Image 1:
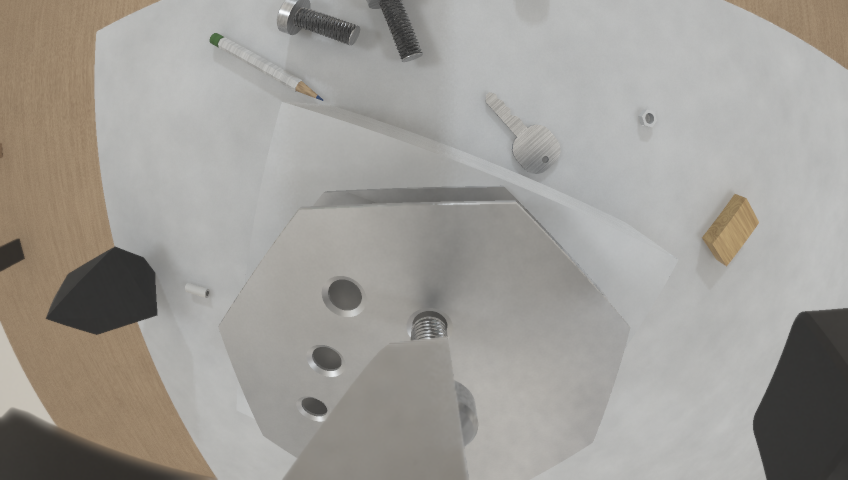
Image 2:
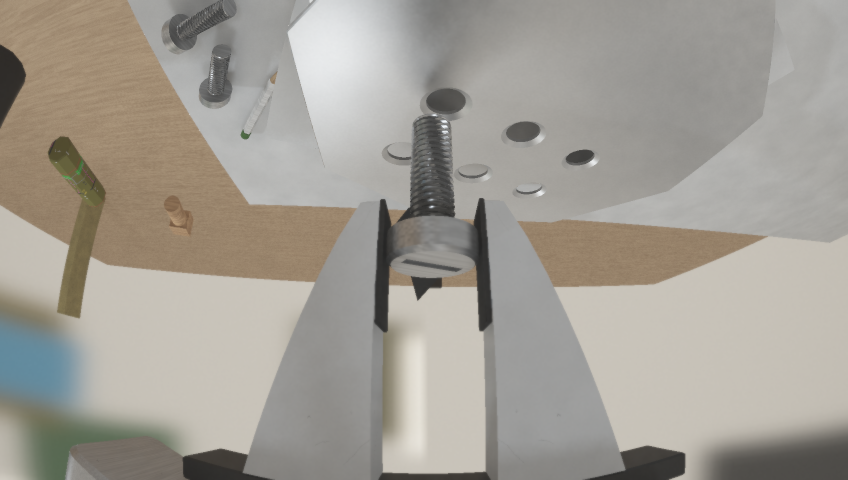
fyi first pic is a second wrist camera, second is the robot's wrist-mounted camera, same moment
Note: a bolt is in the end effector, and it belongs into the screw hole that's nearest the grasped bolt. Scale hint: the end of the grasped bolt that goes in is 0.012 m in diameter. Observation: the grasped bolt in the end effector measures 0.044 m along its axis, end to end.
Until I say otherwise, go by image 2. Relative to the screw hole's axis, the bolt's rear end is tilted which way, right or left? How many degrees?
0°

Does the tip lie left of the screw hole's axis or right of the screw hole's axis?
Left

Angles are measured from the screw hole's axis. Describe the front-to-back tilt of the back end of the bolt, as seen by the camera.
Leaning toward the camera

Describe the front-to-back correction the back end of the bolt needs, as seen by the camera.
Leaning away from the camera

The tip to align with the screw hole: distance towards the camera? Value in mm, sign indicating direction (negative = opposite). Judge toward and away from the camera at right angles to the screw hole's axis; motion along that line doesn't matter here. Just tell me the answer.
-1.2

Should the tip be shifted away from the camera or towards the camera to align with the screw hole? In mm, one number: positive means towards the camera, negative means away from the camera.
-1.2
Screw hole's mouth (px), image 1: (429, 327)
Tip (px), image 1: (429, 330)
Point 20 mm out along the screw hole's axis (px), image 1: (426, 362)
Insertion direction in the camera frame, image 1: [0.05, -0.32, 0.95]
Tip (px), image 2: (431, 125)
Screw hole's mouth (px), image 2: (446, 105)
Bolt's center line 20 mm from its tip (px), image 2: (432, 181)
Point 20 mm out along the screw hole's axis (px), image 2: (448, 157)
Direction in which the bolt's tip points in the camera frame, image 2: [0.00, -0.92, 0.39]
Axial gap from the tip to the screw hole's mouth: 9.1 mm
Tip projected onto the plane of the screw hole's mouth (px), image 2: (431, 103)
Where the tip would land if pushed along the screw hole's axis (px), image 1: (430, 316)
